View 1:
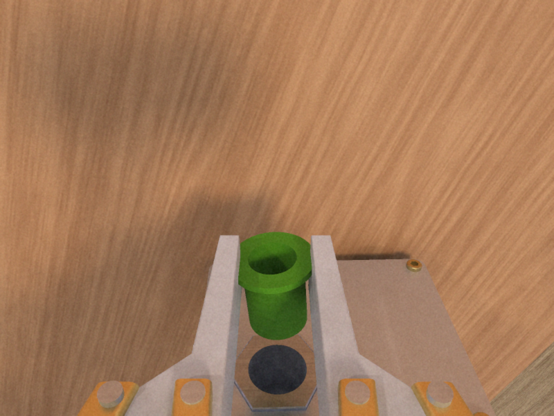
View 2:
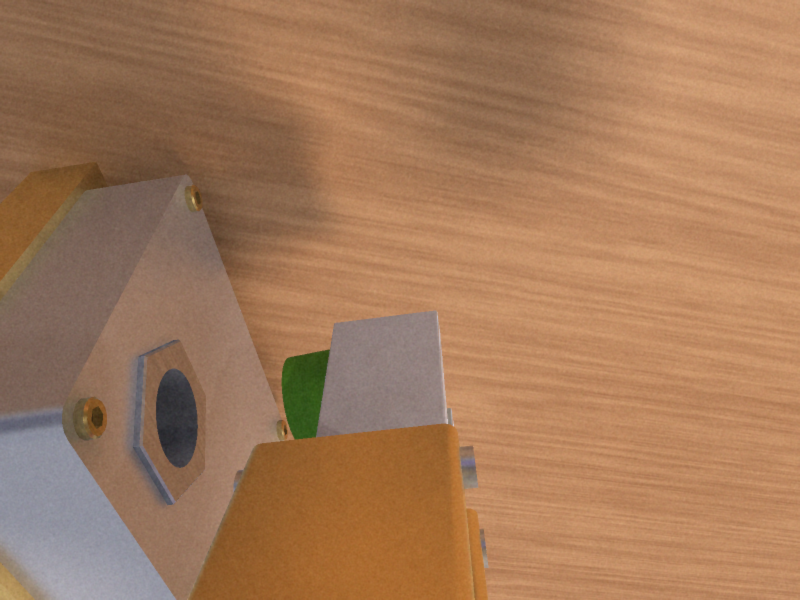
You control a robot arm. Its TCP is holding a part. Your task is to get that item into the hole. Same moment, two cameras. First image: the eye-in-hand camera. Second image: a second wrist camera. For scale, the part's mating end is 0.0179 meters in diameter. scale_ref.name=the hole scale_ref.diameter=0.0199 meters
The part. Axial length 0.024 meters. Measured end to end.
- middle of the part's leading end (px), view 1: (278, 316)
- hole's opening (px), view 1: (277, 368)
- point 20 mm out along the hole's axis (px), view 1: (277, 327)
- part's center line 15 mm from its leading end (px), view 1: (274, 281)
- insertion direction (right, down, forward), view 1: [0.00, 0.84, 0.55]
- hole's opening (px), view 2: (178, 417)
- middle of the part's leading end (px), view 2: (297, 401)
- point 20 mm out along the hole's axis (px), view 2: (274, 404)
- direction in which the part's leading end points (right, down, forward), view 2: [-0.97, 0.20, 0.11]
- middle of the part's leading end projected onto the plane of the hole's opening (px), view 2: (179, 417)
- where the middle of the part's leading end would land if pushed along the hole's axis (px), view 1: (278, 367)
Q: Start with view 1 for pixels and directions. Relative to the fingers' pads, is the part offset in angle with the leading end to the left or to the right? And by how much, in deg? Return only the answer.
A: 4 deg right
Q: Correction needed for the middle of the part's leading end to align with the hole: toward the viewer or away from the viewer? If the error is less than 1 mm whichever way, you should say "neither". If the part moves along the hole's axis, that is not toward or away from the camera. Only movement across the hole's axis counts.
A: neither
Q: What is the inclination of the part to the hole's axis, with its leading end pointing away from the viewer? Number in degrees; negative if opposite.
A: 0
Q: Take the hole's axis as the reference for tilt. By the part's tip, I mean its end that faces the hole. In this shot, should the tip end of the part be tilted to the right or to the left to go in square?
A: It should be tilted to the left.
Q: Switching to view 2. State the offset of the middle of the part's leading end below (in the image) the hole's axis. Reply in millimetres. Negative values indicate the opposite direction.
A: 0.0
